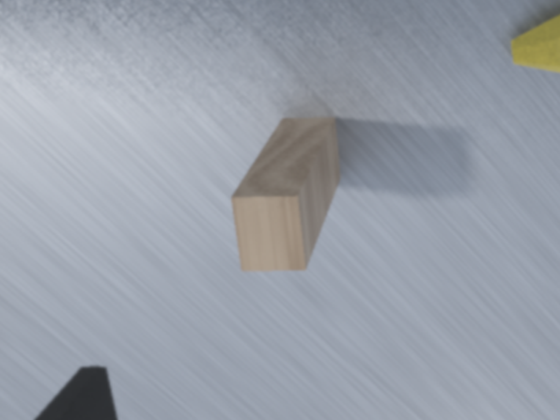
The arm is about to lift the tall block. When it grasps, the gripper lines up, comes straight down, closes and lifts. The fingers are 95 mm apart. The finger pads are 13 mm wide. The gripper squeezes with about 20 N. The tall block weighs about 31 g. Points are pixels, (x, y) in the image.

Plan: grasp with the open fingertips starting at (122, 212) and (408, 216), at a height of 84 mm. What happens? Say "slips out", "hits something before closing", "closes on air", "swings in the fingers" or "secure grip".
closes on air
